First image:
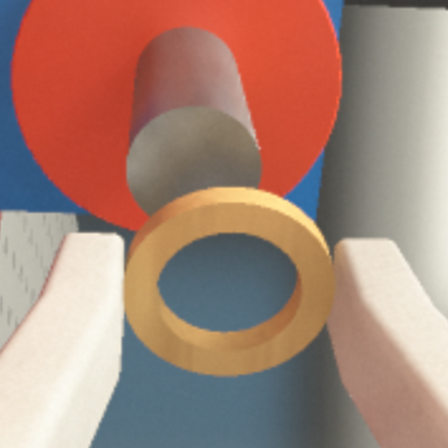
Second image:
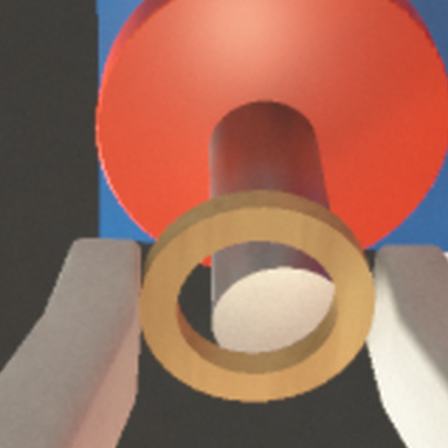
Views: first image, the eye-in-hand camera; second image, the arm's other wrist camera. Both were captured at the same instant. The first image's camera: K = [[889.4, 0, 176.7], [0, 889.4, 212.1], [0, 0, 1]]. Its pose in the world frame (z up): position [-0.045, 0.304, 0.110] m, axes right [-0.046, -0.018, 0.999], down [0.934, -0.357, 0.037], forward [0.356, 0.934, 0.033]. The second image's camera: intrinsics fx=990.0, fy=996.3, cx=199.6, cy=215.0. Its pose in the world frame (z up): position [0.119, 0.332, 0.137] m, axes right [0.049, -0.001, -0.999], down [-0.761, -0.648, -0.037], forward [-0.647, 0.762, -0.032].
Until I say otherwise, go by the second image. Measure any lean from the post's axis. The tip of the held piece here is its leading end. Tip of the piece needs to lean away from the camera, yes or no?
No
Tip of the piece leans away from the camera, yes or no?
Yes
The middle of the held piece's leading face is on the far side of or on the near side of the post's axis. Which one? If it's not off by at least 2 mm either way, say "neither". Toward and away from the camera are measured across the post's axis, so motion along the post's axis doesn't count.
Near side
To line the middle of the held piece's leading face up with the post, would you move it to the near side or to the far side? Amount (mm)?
15.3 mm to the far side
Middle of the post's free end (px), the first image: [194, 170]
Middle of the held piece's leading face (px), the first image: [227, 276]
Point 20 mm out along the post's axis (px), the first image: [198, 223]
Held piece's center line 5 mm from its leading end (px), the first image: [228, 294]
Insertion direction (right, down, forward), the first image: [-0.01, -0.43, 0.90]
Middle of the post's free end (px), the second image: [281, 322]
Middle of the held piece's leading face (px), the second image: [255, 289]
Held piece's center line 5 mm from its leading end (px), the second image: [257, 310]
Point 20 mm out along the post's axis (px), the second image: [290, 413]
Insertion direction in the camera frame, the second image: [0.00, -0.59, 0.81]
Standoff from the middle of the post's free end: 9.4 mm
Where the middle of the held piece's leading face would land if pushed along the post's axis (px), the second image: [252, 250]
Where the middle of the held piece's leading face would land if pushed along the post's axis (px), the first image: [223, 249]
